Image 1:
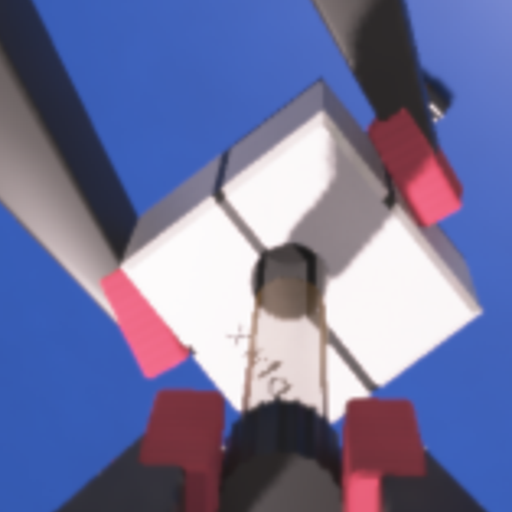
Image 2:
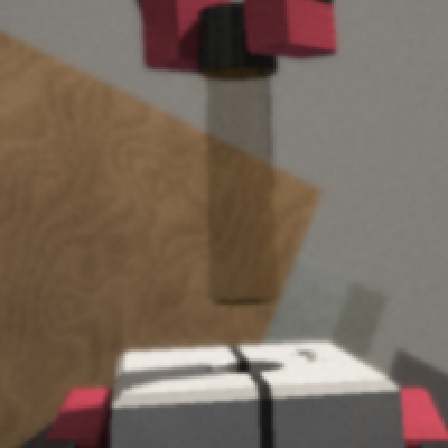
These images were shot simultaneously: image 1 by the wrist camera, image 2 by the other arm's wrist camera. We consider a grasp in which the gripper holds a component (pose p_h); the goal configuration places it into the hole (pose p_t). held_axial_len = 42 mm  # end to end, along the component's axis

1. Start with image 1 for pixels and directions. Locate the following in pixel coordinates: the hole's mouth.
(289, 281)
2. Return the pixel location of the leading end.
(289, 309)
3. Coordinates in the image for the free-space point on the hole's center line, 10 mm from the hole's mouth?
(288, 314)
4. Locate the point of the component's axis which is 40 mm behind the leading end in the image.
(281, 496)
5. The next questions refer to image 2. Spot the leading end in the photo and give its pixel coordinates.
(243, 302)
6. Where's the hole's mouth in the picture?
(245, 366)
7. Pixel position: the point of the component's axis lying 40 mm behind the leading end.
(237, 28)
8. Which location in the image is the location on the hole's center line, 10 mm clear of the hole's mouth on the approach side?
(243, 291)
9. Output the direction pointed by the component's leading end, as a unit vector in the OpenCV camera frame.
[0.02, 0.98, -0.22]
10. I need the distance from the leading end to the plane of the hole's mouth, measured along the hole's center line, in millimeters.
8.6 mm
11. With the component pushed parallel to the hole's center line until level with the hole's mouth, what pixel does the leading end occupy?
(244, 366)
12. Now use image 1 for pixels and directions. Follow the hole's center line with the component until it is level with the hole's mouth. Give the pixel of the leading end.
(290, 281)
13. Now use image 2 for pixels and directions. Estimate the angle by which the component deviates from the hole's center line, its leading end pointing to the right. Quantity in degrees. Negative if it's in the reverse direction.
0
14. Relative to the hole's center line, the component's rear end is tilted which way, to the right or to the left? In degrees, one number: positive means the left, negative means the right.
0
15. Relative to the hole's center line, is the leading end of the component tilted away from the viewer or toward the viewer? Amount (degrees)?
0°
